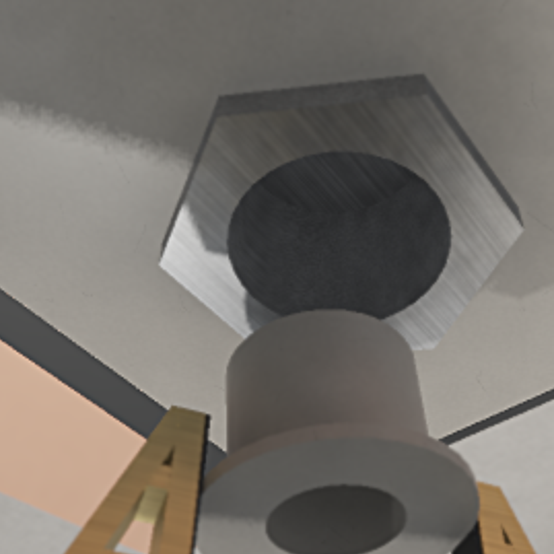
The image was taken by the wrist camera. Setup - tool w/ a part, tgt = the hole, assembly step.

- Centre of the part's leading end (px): (321, 376)
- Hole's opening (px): (339, 247)
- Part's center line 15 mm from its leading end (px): (330, 465)
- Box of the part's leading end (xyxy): [225, 309, 414, 433]
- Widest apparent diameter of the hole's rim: 224 px
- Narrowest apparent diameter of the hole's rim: 174 px
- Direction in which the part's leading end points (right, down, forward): [-0.09, -0.79, 0.61]
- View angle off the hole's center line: 40°
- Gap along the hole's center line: 9.3 mm
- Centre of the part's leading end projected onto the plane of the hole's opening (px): (320, 329)

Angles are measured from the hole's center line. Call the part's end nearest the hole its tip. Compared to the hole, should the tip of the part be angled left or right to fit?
Right.

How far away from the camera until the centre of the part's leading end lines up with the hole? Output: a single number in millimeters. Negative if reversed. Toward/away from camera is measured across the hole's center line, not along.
-15.1

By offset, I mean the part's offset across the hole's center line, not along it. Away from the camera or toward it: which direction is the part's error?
Away from the camera.
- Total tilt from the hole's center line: 4°
